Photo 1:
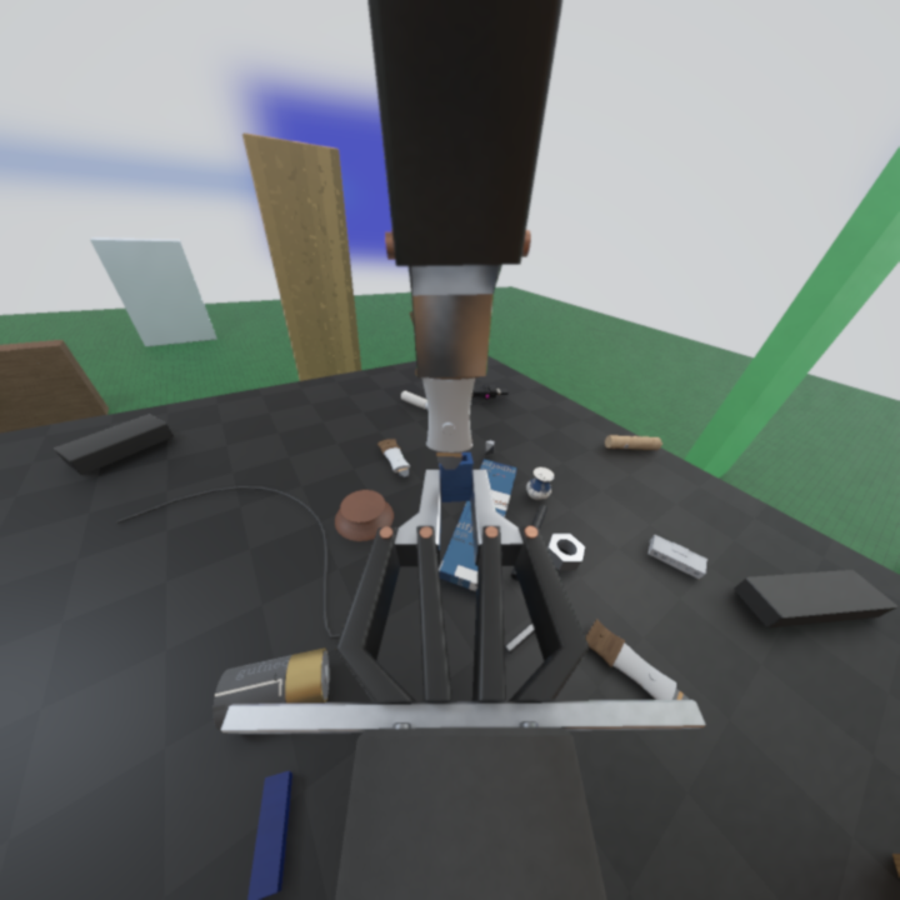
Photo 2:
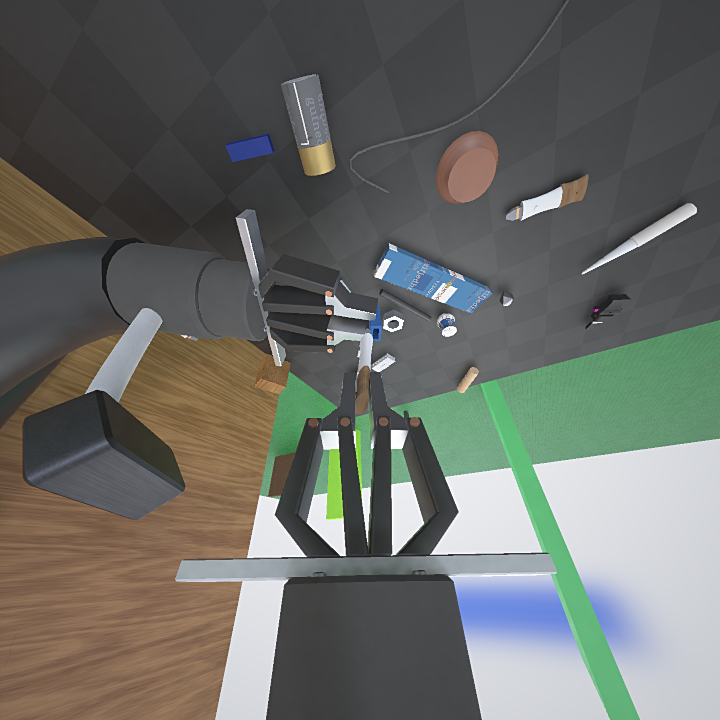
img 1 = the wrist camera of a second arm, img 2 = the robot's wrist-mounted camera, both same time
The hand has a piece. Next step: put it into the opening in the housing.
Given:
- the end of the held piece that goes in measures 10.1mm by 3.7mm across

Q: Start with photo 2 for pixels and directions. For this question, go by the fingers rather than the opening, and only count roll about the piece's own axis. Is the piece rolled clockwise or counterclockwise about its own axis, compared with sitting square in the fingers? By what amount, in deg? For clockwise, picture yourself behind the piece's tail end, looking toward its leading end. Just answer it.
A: clockwise, 8°
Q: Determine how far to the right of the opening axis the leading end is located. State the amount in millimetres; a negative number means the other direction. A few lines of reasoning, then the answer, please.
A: Leading end at (367,330), opening at (375,333)
Gap along the axis ≈ 0.2 mm
Pushed straight in, it lands at (367,330)
Its miss has a component of 8.3 px left
Scale that way ≈ 1.36 px/mm
Offset = 8.3 / 1.36 = 6.1 mm
Answer: -6.1
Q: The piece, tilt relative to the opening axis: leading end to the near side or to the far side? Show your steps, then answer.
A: If it were straight, the piece would be seen about 41° from end-on
It's seen about 39° from end-on
Its tail end leans 41 - 39 = 2° to the near side, so its leading end points to the far side
Answer: far side
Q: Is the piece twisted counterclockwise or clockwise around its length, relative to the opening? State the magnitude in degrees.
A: clockwise, 9°
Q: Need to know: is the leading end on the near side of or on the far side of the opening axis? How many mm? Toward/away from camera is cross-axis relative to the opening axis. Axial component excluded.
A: near side, 3.8 mm
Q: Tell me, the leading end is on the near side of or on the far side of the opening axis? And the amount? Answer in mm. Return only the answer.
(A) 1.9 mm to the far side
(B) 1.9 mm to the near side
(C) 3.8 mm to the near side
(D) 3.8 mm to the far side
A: C
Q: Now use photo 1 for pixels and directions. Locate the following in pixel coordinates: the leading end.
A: (450,468)
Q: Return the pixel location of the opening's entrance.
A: (455,458)
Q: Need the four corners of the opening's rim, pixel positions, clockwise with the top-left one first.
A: (443,456), (466,455), (468,460), (444,462)
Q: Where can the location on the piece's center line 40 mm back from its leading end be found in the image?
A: (448,386)
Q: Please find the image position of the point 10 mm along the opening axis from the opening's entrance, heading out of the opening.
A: (456,440)
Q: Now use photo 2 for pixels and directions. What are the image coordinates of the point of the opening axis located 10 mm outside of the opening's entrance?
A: (376,343)
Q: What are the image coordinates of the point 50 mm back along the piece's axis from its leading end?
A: (363,384)
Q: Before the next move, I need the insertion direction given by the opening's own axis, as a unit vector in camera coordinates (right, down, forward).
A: [-0.02, -0.75, 0.66]
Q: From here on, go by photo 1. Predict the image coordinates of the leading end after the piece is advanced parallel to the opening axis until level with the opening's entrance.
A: (450,468)
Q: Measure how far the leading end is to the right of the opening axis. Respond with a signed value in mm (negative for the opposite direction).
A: -2.6
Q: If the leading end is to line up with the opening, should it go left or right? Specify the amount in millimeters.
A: right, 2.6 mm
